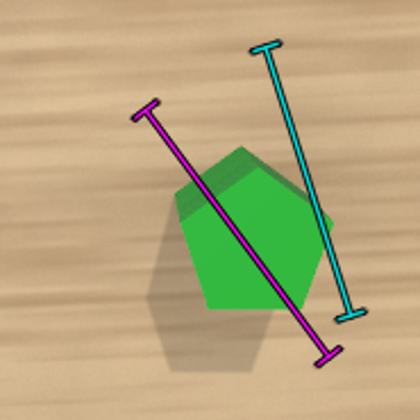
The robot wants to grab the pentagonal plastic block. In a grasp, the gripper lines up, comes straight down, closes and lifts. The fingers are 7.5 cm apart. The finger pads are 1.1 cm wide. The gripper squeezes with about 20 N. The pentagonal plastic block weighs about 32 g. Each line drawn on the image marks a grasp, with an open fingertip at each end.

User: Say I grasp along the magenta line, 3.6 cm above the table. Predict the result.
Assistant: It's held firmly, and lifts cleanly.
